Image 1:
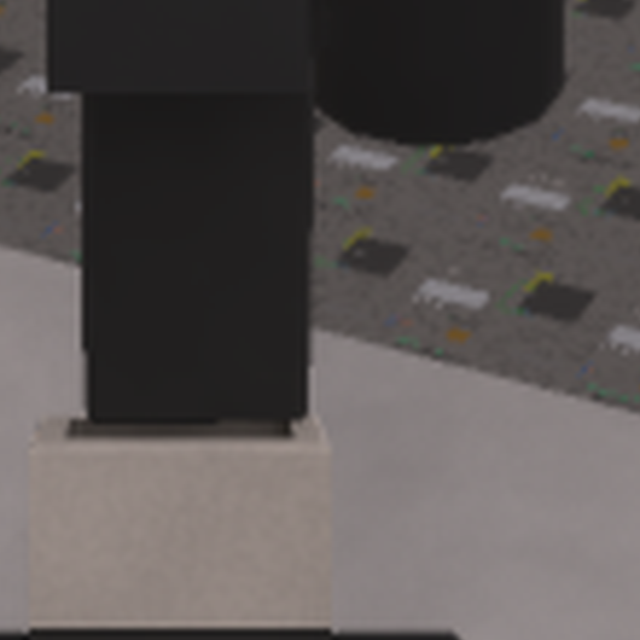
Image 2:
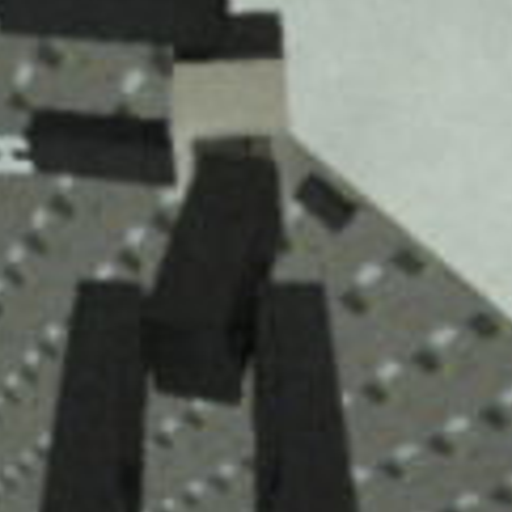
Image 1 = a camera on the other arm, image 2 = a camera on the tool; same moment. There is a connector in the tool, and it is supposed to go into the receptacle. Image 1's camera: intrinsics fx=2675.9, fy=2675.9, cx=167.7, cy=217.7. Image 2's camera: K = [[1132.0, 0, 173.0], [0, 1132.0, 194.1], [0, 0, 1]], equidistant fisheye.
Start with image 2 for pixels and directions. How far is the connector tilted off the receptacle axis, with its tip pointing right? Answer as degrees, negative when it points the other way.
14.7
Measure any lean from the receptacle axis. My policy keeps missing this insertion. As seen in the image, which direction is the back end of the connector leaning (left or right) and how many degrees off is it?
Left, 14.7 degrees
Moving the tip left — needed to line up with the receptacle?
Yes
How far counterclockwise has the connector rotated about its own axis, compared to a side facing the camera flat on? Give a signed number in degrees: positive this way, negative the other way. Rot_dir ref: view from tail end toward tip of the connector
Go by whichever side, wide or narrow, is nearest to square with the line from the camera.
17.5
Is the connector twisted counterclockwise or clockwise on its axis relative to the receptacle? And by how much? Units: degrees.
Counterclockwise, 3.2 degrees
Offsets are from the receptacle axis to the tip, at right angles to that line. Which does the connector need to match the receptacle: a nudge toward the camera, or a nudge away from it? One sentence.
It needs a nudge toward the camera.
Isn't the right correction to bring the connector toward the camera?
Yes
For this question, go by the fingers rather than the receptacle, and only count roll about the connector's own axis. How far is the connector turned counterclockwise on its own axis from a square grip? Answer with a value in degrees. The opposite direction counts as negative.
7.7
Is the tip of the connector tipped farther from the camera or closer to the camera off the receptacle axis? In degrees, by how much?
Closer, 0.6 degrees
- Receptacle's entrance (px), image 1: (179, 428)
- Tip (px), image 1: (193, 396)
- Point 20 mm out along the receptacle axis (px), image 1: (179, 147)
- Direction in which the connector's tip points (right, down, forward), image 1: [0.00, 0.95, 0.31]
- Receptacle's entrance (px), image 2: (234, 176)
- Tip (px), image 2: (243, 192)
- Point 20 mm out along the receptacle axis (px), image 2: (236, 289)
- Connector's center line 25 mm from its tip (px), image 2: (196, 336)
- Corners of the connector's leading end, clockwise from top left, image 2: (199, 149), (277, 157), (285, 233), (212, 224)
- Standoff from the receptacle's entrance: 2 mm
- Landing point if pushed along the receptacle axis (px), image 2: (243, 180)
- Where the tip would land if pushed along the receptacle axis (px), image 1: (193, 426)
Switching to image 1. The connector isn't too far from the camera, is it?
Yes, it is.
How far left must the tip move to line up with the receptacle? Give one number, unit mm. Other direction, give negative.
1
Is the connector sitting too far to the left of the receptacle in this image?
No
